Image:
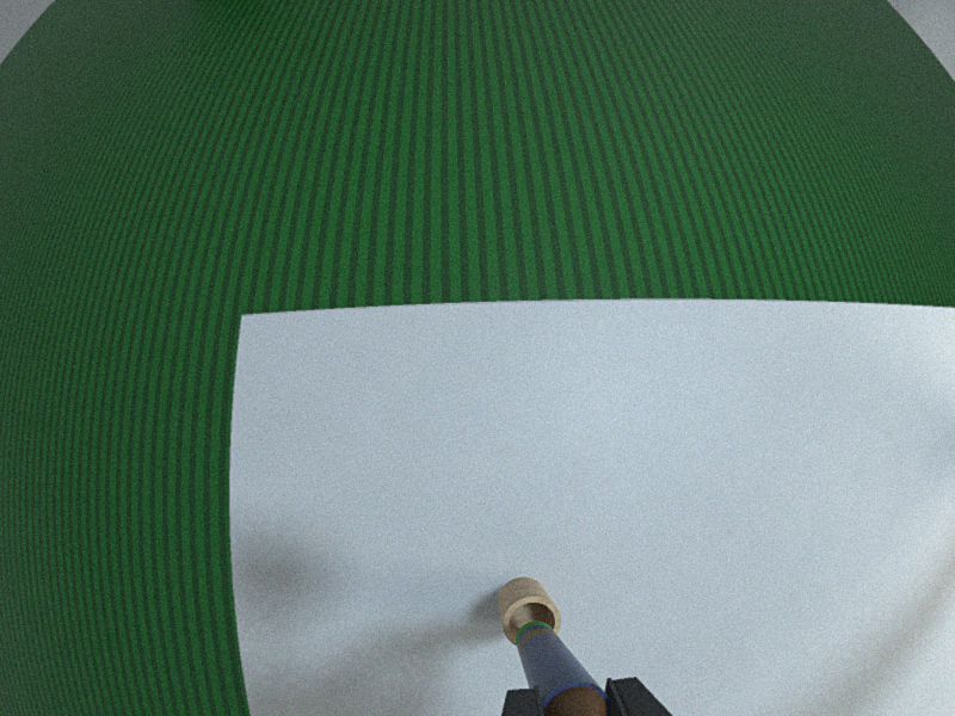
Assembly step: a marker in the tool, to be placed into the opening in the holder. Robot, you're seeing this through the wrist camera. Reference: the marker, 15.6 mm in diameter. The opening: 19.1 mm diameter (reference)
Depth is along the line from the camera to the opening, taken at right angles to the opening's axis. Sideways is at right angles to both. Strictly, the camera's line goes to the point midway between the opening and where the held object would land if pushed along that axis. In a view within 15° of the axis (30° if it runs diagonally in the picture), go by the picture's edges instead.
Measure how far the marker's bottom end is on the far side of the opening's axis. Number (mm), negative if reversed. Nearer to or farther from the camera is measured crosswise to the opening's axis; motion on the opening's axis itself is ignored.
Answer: 4
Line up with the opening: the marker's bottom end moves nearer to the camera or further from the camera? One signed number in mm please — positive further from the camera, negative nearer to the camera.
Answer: -4
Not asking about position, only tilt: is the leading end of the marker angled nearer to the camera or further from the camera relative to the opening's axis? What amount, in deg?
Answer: 9 degrees further
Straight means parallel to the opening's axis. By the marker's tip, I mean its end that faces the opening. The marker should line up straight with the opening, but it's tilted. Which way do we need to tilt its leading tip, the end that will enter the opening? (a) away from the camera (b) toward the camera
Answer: b
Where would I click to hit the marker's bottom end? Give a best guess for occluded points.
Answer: (535, 638)
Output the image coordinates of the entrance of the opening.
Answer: (532, 623)
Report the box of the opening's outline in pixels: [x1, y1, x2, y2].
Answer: [509, 602, 555, 643]
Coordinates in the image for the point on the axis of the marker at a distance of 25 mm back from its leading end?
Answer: (542, 652)
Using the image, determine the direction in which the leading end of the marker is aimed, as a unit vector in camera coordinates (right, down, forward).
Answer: [0.03, 0.42, 0.91]
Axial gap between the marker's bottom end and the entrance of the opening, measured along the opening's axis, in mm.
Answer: 8 mm
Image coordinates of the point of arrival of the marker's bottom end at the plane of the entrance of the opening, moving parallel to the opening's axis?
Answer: (532, 632)
